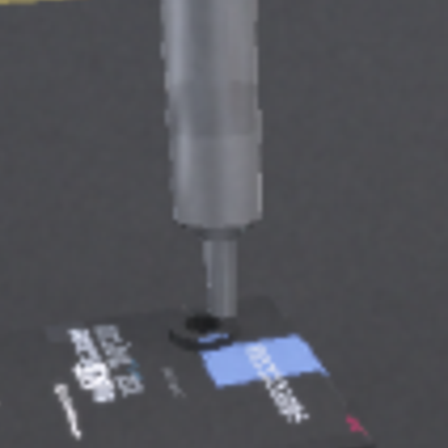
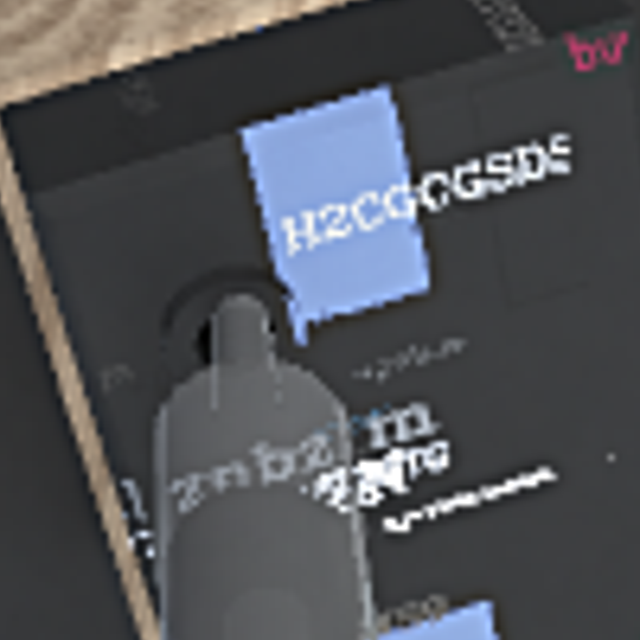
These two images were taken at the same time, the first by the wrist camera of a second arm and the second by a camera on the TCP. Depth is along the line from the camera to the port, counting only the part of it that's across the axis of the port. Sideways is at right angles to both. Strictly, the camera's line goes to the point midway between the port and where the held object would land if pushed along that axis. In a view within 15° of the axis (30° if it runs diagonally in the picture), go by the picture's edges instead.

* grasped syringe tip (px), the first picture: (222, 314)
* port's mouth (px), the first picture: (203, 323)
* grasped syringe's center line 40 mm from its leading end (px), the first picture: (209, 24)
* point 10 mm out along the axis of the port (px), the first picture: (200, 261)
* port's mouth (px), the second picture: (235, 341)
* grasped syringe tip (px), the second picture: (241, 317)
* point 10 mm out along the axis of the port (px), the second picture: (269, 421)
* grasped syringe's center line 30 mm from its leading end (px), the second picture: (264, 596)
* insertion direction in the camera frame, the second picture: [-0.20, -0.63, 0.75]
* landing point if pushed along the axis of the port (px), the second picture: (236, 306)
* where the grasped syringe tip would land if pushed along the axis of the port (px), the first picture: (223, 323)
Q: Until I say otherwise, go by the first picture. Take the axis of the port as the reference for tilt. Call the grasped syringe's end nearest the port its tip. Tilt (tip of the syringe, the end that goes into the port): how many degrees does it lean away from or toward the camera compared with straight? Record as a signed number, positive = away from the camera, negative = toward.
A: -11°
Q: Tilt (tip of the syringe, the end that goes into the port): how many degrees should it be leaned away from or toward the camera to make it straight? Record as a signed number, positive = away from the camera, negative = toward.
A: 11°
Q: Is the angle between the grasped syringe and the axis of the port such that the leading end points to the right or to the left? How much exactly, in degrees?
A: 0°
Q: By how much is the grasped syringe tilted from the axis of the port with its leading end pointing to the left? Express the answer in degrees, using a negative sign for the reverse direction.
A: 0
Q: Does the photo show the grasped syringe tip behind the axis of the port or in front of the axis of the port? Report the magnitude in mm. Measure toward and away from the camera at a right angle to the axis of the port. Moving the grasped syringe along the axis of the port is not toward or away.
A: 0 mm
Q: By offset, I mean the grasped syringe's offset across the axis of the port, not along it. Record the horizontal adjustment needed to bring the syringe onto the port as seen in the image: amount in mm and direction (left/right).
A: 3 mm left
